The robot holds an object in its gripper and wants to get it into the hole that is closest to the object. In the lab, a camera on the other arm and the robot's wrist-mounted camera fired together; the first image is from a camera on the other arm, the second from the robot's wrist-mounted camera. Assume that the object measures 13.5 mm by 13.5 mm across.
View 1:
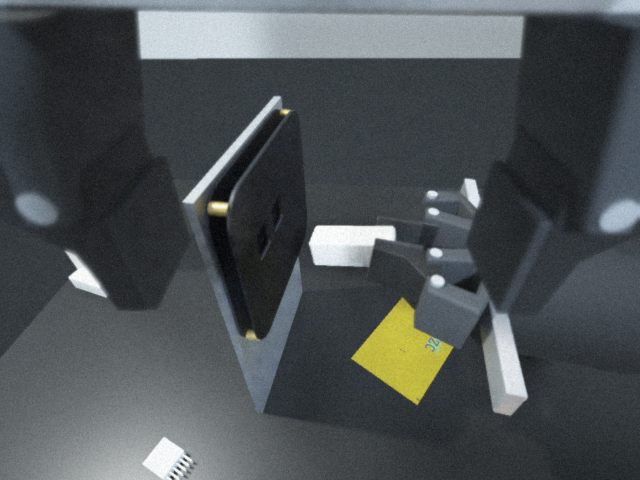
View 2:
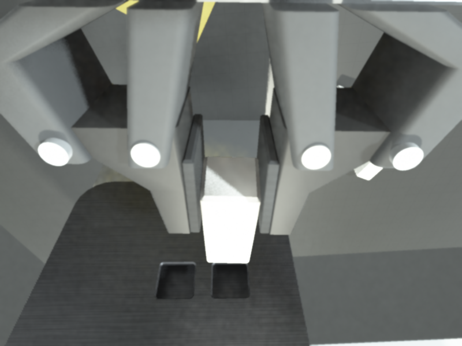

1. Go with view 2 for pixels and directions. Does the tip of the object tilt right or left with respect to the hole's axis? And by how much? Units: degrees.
0.6 degrees left

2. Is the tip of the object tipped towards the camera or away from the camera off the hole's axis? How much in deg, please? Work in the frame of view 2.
7.2 degrees away

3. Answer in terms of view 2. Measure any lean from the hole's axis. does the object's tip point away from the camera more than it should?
yes

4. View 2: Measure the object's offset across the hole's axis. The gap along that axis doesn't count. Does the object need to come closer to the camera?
Yes.

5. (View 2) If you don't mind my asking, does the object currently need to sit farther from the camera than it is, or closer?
closer
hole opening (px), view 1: (264,239)
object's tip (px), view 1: (314,245)
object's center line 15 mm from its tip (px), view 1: (345,245)
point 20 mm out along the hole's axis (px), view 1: (305,244)
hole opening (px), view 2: (230,279)
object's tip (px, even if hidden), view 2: (228,243)
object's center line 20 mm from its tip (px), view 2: (229,213)
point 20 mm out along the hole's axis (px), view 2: (231,252)
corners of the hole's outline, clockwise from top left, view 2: (212,262), (246,262), (249,296), (211,297)
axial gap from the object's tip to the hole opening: 24.1 mm
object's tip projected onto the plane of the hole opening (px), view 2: (227,276)
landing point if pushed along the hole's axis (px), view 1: (265,239)

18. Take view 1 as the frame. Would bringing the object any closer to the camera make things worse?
No
